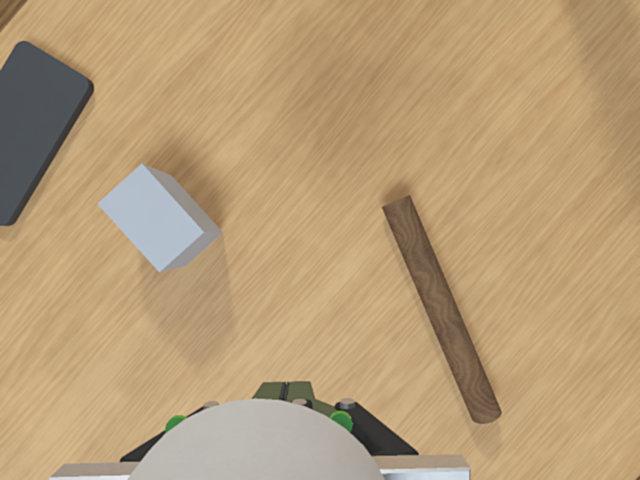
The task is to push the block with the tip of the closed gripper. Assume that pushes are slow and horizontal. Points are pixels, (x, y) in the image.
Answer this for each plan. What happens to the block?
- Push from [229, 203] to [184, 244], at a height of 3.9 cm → It slides, and turns clockwise by about 35° (seen from above).
